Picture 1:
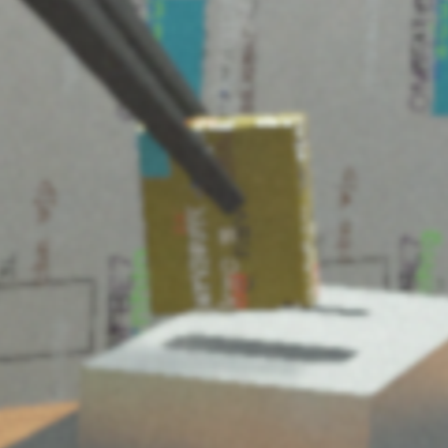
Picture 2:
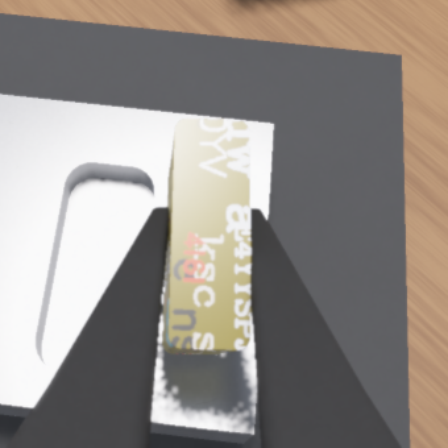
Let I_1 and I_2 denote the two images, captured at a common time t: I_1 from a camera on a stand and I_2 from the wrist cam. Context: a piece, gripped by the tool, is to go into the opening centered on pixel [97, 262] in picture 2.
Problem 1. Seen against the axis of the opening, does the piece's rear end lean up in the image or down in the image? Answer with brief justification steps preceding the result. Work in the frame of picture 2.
Lower end at [196, 257]
30 mm back along its center line: [207, 234]
If it were straight, that would be at [200, 212]
The difference has a component of 22.0 px down in the image
At about 6.41 px/mm, that's 22.0 / 6.41 = 3.4 mm
Its rear end leans asin(3.4 / 30) = 7° that way, so its lower end points up in the image
Answer: Down

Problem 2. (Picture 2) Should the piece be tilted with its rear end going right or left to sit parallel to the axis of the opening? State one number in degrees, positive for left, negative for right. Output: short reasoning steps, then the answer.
Lower end at [196, 257]
30 mm back along its center line: [207, 234]
If it were straight, that would be at [200, 212]
The difference has a component of 7.5 px right
At about 6.32 px/mm, that's 7.5 / 6.32 = 1.2 mm
Its rear end leans asin(1.2 / 30) = 2° that way, so its lower end points left
Answer: 2

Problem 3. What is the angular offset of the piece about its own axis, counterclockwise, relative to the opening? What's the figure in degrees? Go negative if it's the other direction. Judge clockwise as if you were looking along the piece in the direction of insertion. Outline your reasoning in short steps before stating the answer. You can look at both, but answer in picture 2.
Across its lower end, its midline runs from [164, 256] to [228, 258]
Matched to the opening, that would run from [165, 253] to [227, 261]
So it's rolled about 5° counterclockwise
Answer: 5

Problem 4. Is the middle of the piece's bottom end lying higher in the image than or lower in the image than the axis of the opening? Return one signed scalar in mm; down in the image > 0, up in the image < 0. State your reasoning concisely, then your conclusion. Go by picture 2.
Lower end at [196, 257], opening at [97, 262]
Gap along the axis ≈ 11.9 mm
Pushed straight in, it lands at [195, 271]
Its miss has a component of 8.7 px down in the image
Scale that way ≈ 5.21 px/mm
Offset = 8.7 / 5.21 = 1.7 mm
Answer: 1.7

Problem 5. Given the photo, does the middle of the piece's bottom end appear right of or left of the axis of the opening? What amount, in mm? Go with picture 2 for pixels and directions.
Right, 19.6 mm

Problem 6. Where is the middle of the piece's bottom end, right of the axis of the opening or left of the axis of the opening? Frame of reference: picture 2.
Right

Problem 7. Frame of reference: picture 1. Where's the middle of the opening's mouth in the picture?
[260, 348]

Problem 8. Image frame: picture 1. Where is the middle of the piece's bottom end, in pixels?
[235, 307]

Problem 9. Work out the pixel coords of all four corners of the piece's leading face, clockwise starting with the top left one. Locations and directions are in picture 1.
[147, 316], [162, 304], [321, 298], [310, 310]

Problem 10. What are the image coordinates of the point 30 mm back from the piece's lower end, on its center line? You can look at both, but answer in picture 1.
[224, 159]

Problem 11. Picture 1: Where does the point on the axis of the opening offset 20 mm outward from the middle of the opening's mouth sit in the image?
[264, 253]

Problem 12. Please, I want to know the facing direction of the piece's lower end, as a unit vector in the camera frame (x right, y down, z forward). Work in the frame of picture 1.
[0.06, 0.99, 0.13]

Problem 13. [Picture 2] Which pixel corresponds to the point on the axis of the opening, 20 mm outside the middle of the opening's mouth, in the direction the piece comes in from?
[89, 236]

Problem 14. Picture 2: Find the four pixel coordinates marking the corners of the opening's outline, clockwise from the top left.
[68, 159], [158, 169], [130, 379], [29, 367]

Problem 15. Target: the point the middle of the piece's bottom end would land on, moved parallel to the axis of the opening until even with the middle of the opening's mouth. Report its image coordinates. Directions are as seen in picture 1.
[232, 365]
